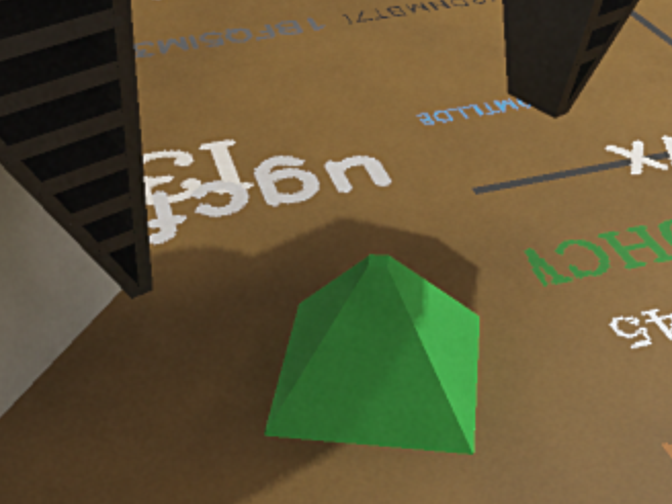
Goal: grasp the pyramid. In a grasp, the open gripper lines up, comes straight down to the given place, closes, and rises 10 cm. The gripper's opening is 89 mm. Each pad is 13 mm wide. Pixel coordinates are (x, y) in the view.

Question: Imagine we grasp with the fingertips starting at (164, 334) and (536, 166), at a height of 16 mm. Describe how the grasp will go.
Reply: A finger catches its edge, and pushes it aside.
